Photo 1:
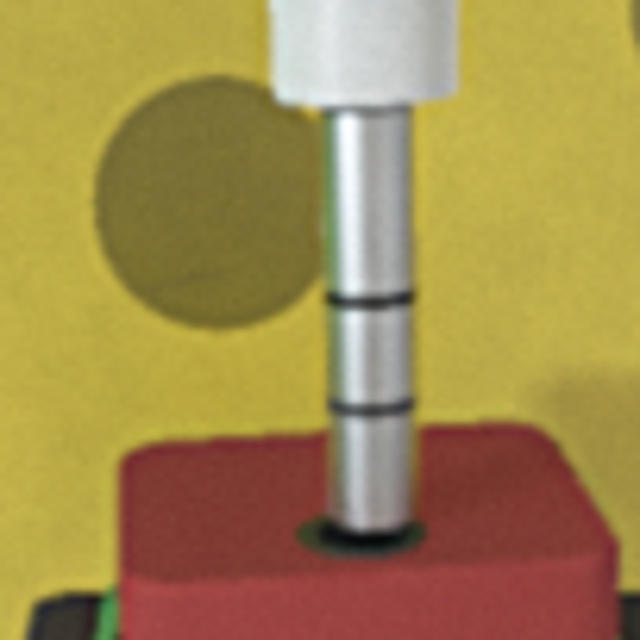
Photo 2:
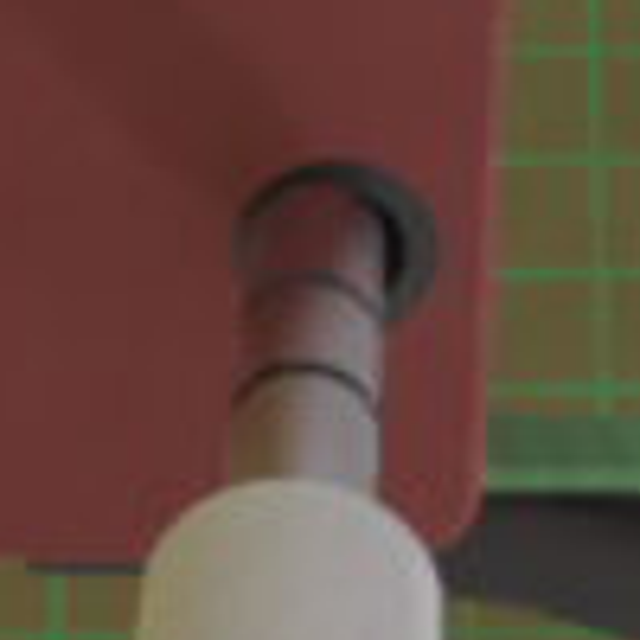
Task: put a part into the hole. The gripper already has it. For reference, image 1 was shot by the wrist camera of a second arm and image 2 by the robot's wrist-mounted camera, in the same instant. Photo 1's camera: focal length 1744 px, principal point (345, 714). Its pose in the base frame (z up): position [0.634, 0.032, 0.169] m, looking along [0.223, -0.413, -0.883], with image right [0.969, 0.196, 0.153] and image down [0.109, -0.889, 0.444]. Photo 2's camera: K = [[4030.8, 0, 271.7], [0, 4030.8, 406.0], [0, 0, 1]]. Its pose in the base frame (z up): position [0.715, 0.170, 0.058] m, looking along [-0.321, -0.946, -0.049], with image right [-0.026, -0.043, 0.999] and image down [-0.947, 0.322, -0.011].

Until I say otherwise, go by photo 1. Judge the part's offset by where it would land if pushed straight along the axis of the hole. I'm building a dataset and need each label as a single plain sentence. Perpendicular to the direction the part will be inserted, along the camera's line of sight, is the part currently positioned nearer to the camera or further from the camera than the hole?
It is positioned further from the camera.

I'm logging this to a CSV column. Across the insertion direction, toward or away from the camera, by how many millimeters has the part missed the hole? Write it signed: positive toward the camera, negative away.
-1.0

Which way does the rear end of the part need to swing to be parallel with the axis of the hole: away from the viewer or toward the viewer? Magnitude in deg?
2° toward

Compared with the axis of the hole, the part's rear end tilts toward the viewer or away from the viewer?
Away

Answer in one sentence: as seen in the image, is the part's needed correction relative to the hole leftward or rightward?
Its needed correction is leftward.
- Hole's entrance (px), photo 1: (361, 533)
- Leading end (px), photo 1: (374, 524)
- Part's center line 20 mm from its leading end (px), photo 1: (368, 248)
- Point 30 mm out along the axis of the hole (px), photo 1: (353, 103)
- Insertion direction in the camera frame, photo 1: [0.02, 0.87, 0.48]
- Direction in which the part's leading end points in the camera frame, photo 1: [0.03, 0.89, 0.45]
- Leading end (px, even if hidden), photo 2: (316, 234)
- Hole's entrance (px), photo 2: (335, 252)
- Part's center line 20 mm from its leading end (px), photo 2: (300, 468)
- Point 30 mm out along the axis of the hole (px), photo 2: (346, 623)
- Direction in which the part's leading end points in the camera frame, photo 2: [0.04, -0.53, 0.85]
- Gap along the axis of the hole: 0.2 mm
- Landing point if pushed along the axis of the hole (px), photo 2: (316, 232)
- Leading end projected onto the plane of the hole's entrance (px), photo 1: (374, 527)
